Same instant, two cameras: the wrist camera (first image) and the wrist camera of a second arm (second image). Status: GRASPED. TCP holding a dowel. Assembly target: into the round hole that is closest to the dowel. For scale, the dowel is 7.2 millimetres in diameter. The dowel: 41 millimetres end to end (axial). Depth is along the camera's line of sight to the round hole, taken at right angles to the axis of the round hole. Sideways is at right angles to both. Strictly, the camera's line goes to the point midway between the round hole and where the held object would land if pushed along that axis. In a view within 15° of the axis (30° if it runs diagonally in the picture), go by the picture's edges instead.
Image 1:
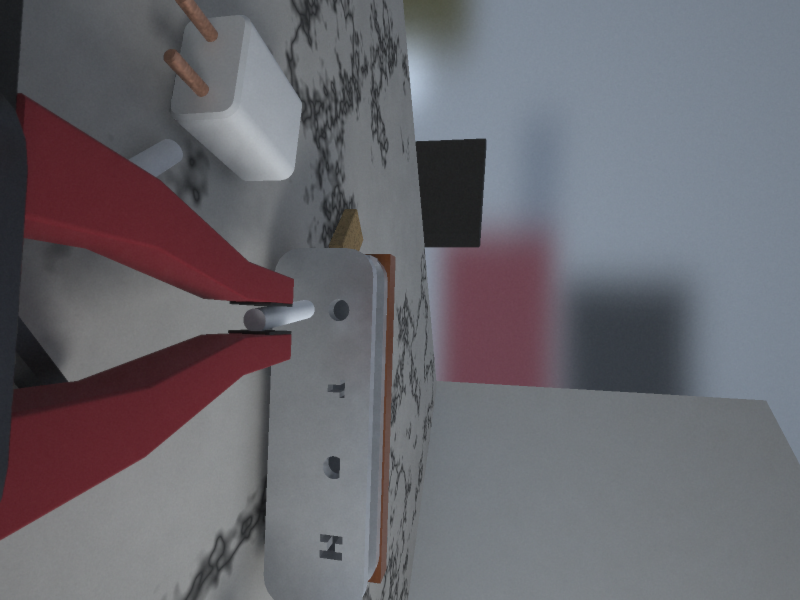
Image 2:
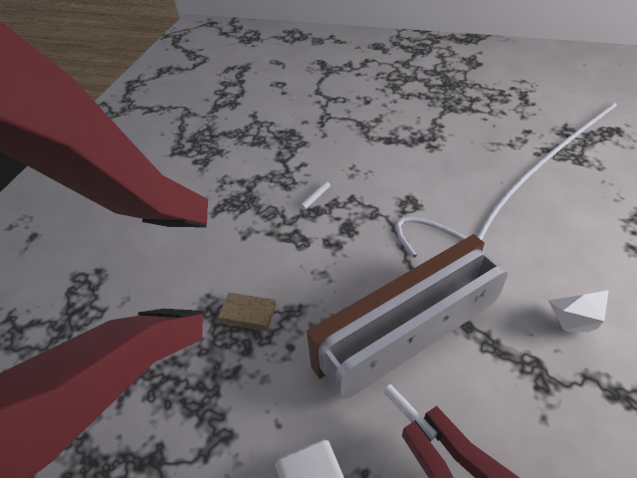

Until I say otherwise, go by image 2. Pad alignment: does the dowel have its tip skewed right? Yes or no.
No
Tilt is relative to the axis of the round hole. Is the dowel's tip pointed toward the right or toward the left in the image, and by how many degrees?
Toward the left, 5°
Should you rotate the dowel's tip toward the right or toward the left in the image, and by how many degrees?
Toward the right, 5°
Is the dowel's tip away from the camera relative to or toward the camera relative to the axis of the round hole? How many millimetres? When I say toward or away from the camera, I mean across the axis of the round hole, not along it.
Away, 7.5 mm
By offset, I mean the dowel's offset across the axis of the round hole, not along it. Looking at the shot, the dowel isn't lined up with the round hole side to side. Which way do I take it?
Right
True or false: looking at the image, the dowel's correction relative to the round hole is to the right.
True
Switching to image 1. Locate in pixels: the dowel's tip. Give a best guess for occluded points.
[305, 309]
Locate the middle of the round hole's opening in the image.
[338, 310]
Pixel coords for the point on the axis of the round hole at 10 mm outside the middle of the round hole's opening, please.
[330, 309]
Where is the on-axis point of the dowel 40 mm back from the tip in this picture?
[255, 320]
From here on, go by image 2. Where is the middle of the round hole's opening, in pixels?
[372, 364]
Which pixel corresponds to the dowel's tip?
[387, 388]
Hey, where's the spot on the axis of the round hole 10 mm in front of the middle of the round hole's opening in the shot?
[382, 376]
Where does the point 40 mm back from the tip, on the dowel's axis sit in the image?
[432, 436]
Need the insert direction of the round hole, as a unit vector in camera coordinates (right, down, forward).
[-0.54, -0.62, 0.58]
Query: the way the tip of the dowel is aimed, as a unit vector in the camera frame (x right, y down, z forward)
[-0.61, -0.56, 0.56]
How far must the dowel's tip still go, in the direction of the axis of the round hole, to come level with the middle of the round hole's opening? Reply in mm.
15.8 mm
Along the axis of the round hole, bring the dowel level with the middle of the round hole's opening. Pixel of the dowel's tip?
[372, 370]
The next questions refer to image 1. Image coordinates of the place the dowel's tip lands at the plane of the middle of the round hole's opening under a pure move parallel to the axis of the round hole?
[320, 309]
